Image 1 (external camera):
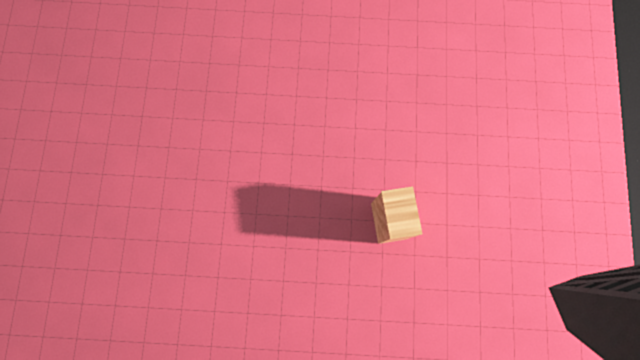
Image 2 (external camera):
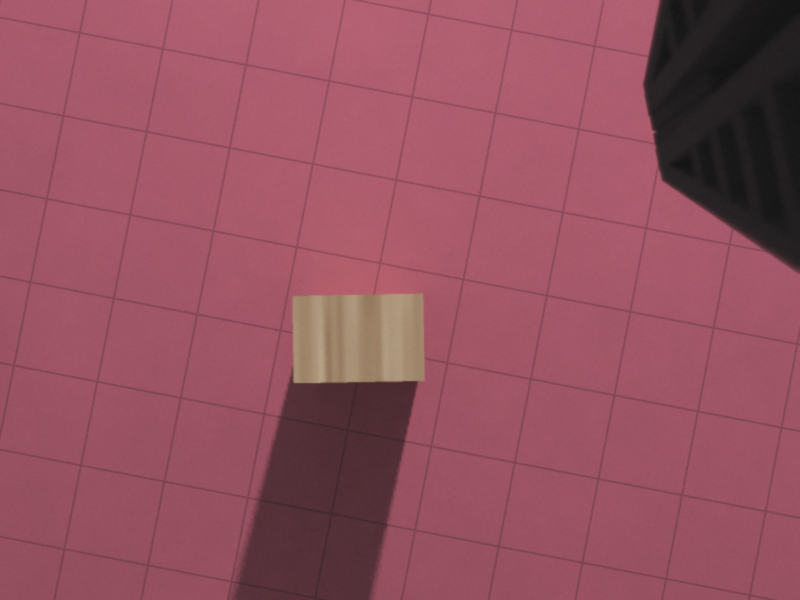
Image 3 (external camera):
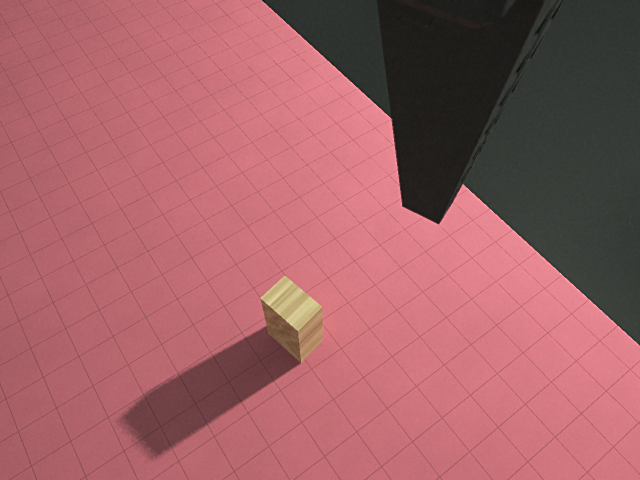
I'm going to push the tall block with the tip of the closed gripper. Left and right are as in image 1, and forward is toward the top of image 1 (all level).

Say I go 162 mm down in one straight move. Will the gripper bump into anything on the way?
No.
